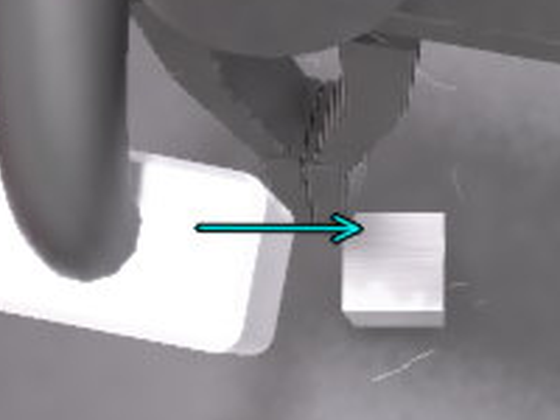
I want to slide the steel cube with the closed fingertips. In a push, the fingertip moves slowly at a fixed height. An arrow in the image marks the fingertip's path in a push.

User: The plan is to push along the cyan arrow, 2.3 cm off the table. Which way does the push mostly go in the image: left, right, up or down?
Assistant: right

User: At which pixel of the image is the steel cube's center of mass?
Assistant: (396, 272)

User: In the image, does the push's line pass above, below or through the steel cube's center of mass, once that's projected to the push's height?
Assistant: Above it

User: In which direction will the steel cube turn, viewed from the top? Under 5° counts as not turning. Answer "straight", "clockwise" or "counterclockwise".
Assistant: clockwise
